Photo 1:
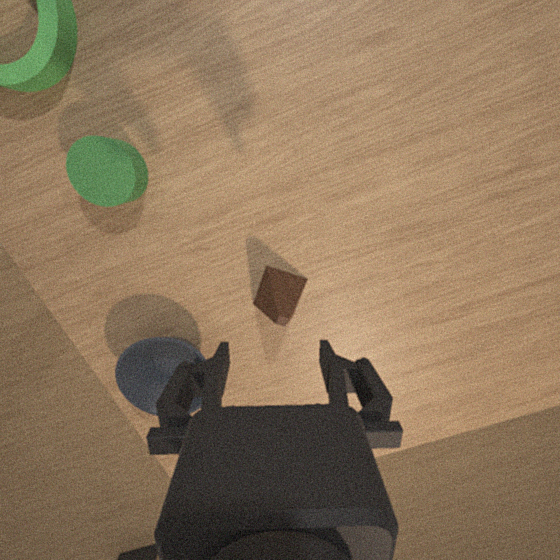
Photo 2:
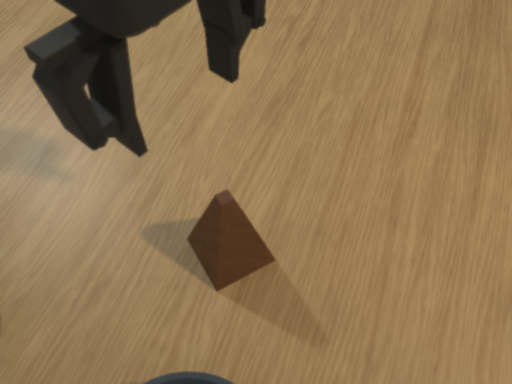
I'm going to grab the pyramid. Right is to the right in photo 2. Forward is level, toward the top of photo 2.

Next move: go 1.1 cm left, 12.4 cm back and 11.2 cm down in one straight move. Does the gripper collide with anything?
Yes
